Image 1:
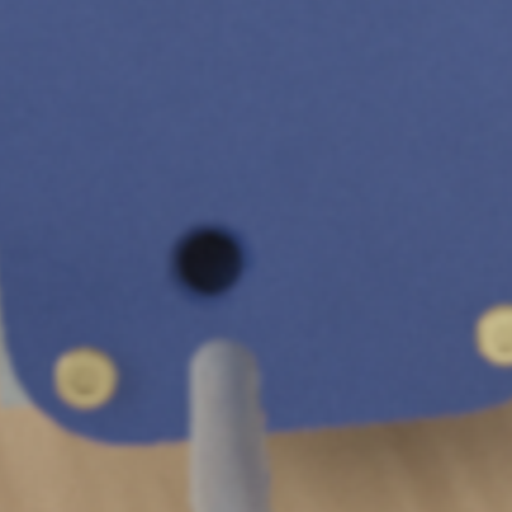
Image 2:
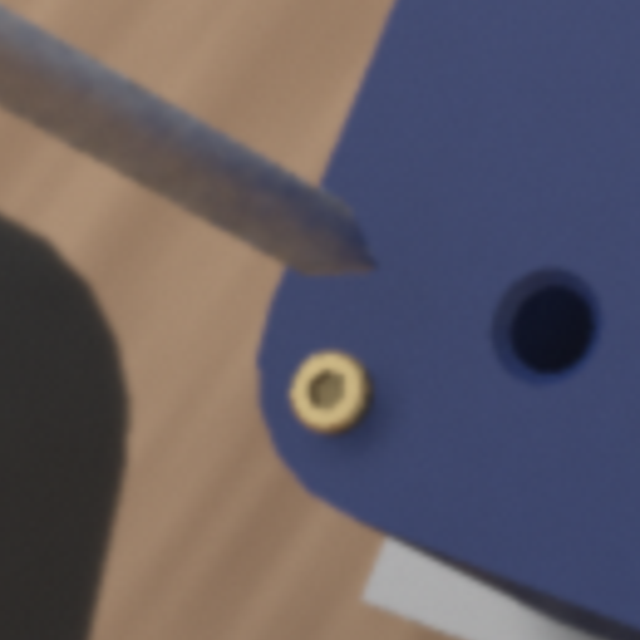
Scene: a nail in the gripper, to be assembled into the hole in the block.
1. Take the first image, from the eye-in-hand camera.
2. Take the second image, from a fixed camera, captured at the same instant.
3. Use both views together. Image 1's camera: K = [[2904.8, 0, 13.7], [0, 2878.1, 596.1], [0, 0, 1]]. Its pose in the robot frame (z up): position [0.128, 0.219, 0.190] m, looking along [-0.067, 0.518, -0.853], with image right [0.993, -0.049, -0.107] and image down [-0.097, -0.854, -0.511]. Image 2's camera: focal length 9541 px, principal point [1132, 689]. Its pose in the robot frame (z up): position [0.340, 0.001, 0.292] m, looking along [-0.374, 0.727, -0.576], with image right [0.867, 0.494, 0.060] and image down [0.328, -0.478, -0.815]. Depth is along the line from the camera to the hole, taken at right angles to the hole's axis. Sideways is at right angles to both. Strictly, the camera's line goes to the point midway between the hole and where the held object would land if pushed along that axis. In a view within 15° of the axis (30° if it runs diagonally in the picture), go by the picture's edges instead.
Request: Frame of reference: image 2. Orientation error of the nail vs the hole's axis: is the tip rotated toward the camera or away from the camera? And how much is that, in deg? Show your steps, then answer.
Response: Tip at [371, 265]
30 mm back along its center line: [94, 109]
If it were straight, that would be at [104, 113]
The difference has a component of 11.3 px away from the camera
At about 19.45 px/mm, that's 11.3 / 19.45 = 0.6 mm
Its back end leans asin(0.6 / 30) = 1° that way, so its tip points toward the camera
Final answer: 1° toward
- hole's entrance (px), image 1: [211, 265]
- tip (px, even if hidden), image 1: [222, 351]
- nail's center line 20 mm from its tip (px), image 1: [227, 427]
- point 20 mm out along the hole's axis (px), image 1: [220, 324]
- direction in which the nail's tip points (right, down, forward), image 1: [0.05, -0.30, 0.95]
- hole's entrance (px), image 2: [546, 326]
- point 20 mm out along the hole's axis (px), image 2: [386, 234]
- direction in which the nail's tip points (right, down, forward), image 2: [0.34, 0.20, 0.92]
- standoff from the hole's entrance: 20.2 mm
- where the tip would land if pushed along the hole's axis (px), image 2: [533, 358]
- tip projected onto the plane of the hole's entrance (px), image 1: [213, 289]
